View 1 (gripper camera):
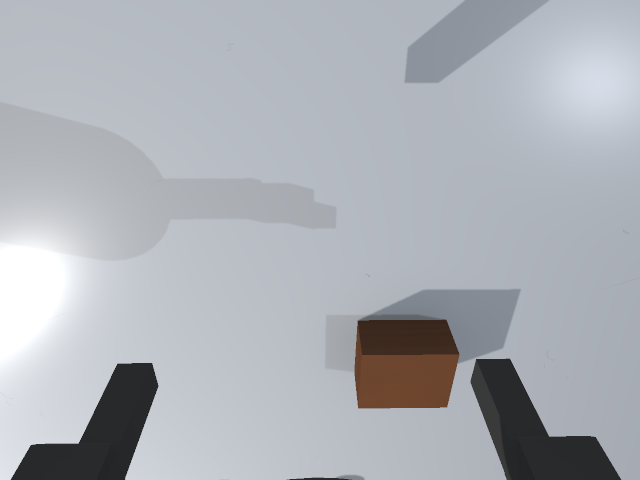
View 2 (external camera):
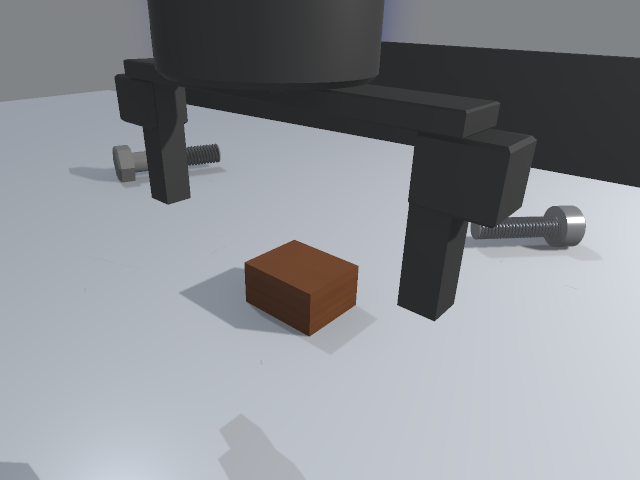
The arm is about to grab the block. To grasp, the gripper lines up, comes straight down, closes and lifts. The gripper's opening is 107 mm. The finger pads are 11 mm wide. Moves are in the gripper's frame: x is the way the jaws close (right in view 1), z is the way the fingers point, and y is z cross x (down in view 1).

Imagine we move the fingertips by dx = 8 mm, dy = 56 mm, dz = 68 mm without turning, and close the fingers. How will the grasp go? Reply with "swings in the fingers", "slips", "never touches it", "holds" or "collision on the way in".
collision on the way in

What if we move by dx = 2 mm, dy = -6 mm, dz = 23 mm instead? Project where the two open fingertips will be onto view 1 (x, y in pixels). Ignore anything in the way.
(175, 314) and (462, 311)

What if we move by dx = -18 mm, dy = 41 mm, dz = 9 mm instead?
(135, 429) and (402, 425)

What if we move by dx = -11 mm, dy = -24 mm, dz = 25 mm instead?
(131, 272) and (431, 269)

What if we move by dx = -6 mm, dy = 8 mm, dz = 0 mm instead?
(143, 390) and (452, 386)
